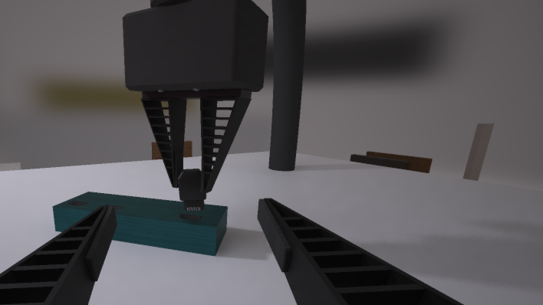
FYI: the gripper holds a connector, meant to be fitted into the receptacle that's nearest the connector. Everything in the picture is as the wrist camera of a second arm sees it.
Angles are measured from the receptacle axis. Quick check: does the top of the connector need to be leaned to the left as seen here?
No.
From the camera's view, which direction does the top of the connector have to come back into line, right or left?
Right
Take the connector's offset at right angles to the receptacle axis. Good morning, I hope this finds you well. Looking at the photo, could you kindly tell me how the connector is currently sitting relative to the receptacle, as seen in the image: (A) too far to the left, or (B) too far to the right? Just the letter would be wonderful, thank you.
B
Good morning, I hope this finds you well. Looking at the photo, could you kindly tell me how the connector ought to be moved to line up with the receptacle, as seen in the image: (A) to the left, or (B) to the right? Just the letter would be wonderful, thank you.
A
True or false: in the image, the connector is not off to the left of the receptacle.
True
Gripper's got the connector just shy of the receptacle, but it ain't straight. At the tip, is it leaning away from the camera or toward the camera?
Away
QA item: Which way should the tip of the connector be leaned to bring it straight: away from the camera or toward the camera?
The tip should be leaned 5° toward the camera.
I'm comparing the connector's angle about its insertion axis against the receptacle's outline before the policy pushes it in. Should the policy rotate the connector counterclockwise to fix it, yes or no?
No.
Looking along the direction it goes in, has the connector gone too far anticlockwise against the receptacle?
Yes
